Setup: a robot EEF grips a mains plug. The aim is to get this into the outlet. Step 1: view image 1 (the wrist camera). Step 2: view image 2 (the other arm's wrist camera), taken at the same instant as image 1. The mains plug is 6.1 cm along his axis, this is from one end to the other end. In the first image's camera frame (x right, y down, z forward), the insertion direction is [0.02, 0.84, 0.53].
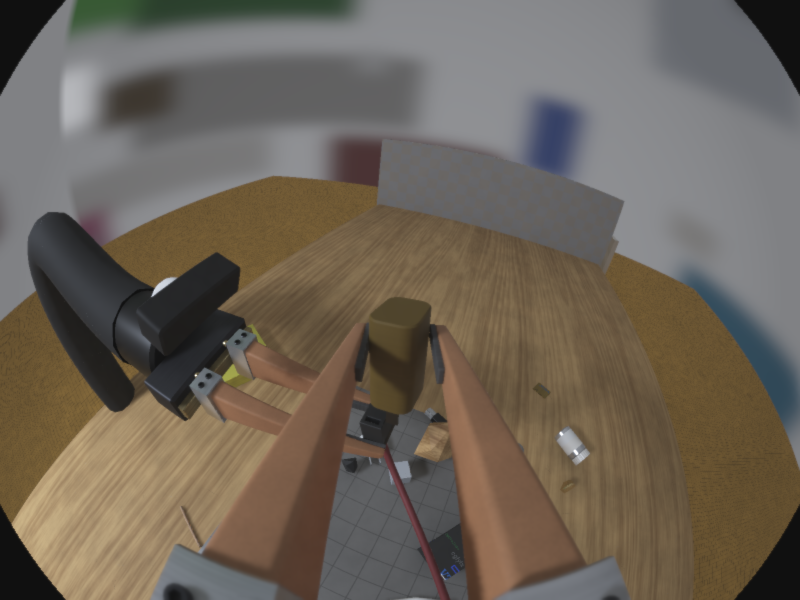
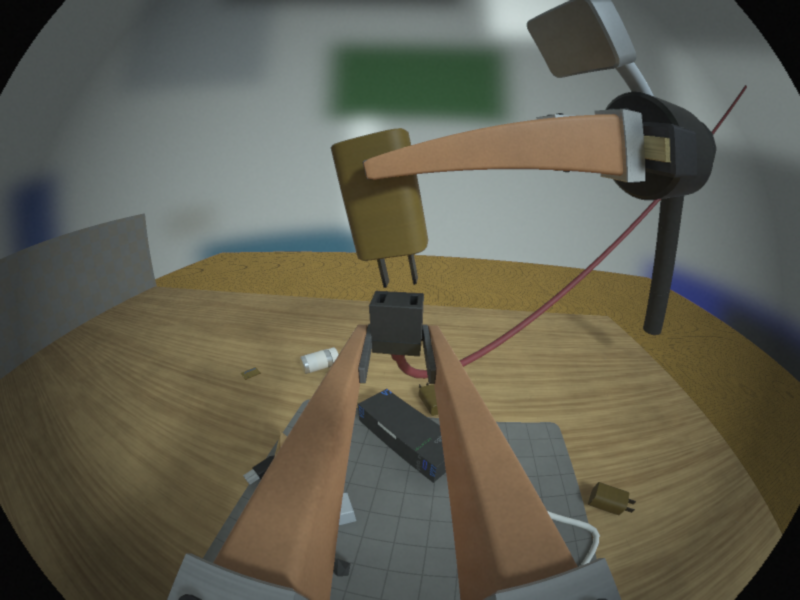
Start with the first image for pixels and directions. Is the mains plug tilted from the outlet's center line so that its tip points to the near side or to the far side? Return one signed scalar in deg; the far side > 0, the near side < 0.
-9.7
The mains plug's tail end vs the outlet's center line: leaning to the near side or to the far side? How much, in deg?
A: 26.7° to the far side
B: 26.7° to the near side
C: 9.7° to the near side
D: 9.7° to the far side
D
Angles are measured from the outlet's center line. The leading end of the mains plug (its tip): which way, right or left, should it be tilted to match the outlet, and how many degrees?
Right, 4.6°
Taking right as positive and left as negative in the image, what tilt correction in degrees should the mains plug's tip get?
4.6°
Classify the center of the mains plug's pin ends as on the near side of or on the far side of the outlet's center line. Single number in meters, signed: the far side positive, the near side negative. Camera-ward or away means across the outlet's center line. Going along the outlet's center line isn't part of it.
-0.0049
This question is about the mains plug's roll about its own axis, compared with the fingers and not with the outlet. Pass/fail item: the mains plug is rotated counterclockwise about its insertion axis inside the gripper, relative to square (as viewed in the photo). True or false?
False
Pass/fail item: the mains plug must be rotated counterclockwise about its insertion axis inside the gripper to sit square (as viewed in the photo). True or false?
True
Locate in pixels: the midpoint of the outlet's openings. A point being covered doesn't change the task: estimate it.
[377, 411]
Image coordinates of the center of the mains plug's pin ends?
[396, 415]
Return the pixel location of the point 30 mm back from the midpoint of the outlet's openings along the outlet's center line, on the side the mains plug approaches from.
[372, 374]
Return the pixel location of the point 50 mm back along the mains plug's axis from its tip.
[400, 333]
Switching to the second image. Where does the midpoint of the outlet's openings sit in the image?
[397, 298]
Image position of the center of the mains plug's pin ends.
[401, 283]
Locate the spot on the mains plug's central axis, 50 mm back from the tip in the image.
[375, 164]
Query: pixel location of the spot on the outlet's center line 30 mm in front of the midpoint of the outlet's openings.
[396, 223]
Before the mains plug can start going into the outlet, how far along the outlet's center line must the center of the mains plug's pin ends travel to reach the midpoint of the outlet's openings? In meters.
0.0014 m
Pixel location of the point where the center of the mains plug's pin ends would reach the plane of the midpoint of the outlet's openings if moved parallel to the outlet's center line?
[401, 286]
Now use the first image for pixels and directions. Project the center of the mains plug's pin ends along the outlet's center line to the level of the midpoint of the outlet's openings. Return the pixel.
[396, 416]
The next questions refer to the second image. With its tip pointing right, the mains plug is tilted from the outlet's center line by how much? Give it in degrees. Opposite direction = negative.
10.7
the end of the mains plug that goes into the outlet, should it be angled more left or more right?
left
